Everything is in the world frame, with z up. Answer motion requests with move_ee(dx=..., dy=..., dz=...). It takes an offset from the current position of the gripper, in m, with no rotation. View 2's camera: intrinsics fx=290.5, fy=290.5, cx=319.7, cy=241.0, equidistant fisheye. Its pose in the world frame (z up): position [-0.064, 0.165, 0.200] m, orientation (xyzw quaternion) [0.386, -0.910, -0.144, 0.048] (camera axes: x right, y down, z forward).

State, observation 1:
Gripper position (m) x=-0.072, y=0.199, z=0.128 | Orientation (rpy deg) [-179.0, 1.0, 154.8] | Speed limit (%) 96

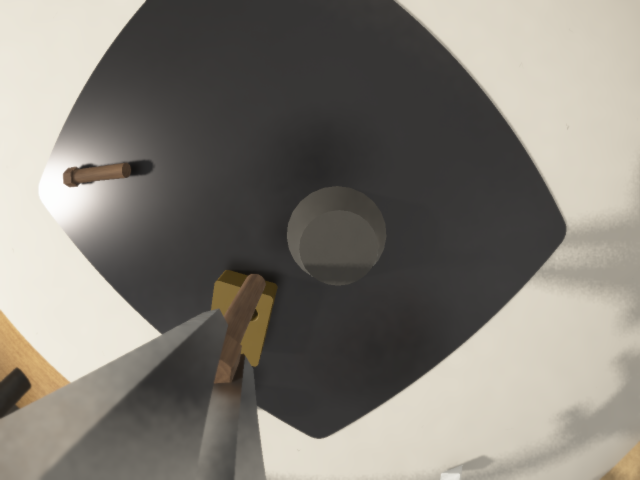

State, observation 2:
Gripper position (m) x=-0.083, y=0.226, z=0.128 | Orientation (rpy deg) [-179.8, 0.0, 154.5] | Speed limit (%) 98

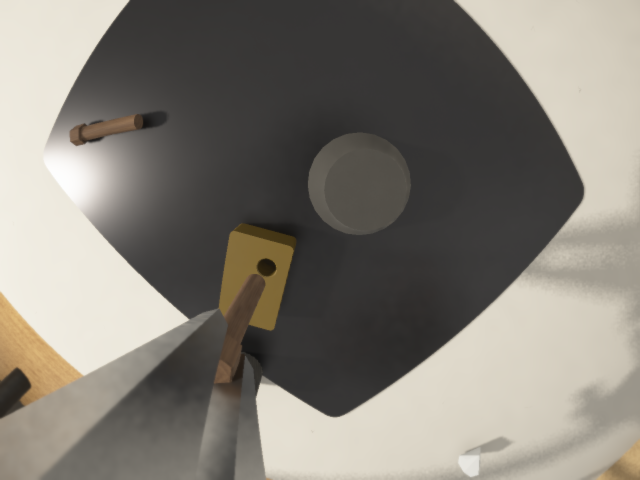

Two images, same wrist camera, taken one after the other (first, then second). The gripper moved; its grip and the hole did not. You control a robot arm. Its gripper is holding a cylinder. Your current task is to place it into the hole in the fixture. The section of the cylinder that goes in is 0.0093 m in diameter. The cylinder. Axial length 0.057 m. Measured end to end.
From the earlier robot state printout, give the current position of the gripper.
x=-0.083, y=0.226, z=0.128

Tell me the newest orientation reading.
[-179.8, 0.0, 154.5]

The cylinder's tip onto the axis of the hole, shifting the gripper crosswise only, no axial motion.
move_ee(dx=-0.001, dy=-0.001, dz=0.000)
